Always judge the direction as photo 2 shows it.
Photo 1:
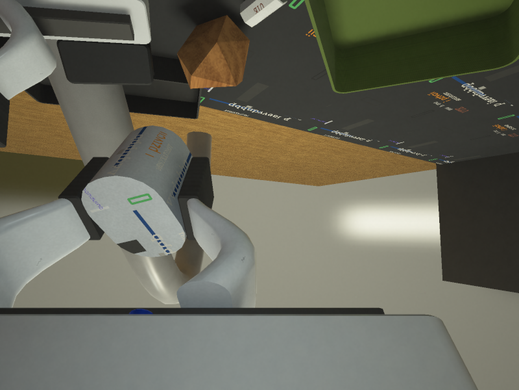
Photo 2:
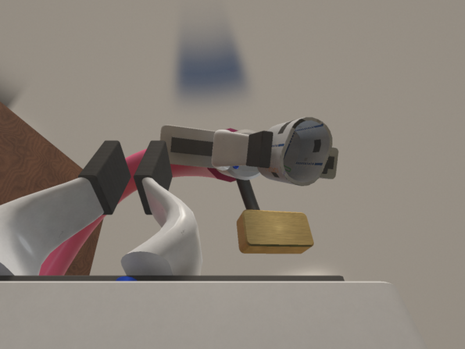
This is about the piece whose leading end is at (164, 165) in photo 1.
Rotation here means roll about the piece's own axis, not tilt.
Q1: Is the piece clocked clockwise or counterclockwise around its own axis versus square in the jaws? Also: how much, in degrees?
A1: clockwise, 18°
